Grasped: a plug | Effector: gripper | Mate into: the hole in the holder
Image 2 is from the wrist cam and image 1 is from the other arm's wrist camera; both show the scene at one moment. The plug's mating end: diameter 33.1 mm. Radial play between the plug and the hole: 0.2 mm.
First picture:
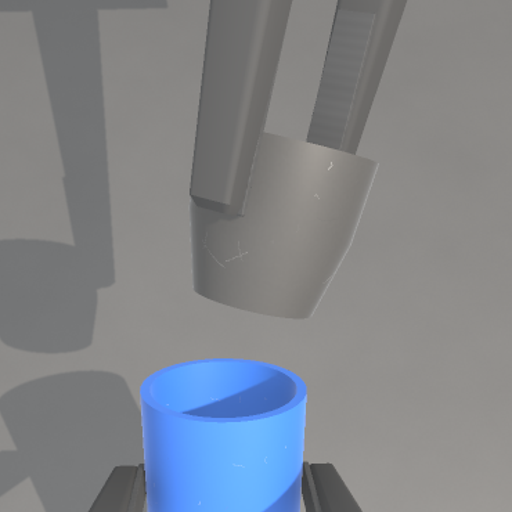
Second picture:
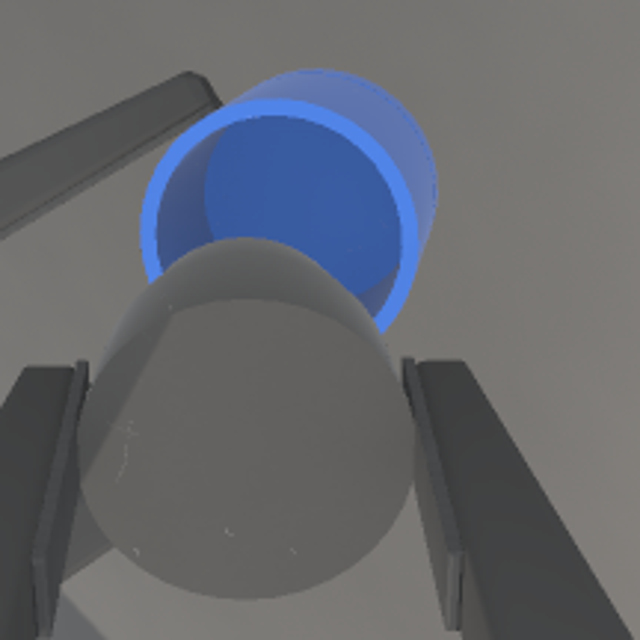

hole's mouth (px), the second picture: (277, 240)

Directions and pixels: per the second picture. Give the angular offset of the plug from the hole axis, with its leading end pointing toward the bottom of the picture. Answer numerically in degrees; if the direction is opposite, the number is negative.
-8

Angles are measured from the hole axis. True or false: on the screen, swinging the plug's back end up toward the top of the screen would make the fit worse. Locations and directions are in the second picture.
False
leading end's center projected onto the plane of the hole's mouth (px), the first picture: (250, 394)

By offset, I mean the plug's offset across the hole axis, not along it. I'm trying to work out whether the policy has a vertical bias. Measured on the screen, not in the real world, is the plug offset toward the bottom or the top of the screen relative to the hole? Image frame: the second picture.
Bottom
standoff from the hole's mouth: 21.0 mm
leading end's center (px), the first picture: (252, 300)
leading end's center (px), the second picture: (245, 335)
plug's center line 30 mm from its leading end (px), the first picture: (288, 146)
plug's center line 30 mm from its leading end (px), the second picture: (246, 453)
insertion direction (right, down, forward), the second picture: [0.15, -0.26, 0.95]
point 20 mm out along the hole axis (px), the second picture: (249, 275)
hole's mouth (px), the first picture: (223, 387)
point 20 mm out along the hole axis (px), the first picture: (223, 300)
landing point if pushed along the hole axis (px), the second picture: (274, 293)
